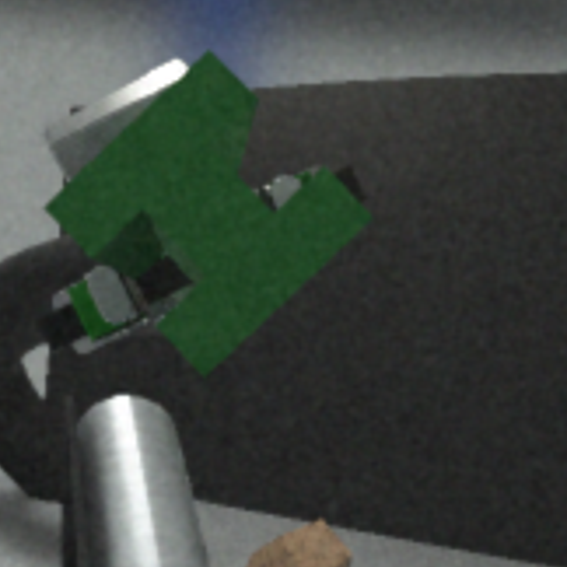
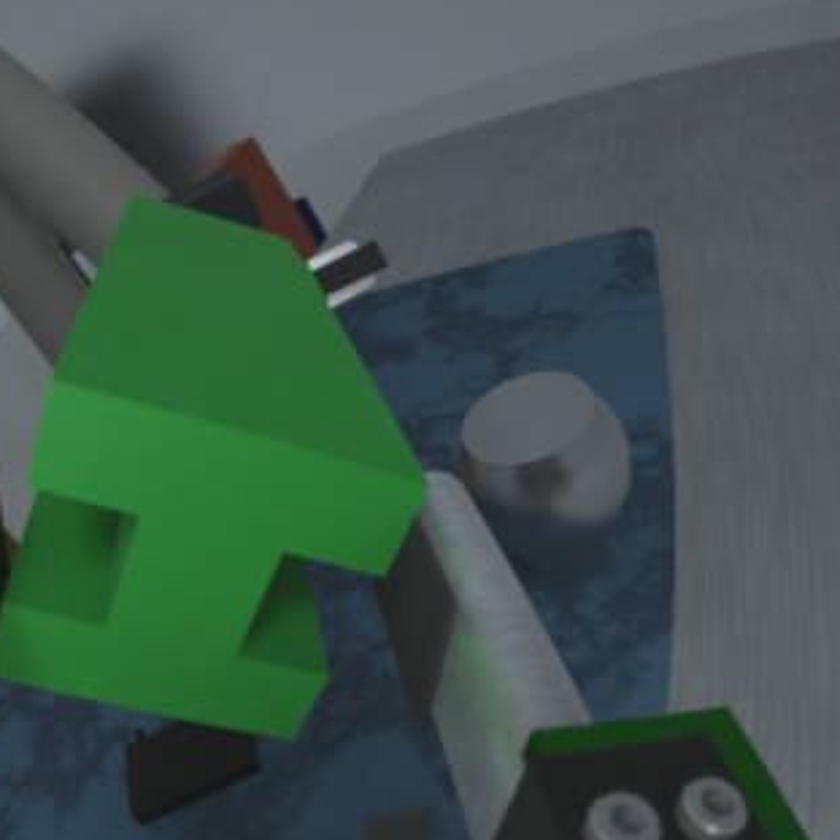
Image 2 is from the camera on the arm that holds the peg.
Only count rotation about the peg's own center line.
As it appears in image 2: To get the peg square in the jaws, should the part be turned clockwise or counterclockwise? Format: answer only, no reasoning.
counterclockwise
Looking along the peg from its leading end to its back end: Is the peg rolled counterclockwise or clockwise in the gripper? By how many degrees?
17° counterclockwise
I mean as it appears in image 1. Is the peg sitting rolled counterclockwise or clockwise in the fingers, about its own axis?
counterclockwise
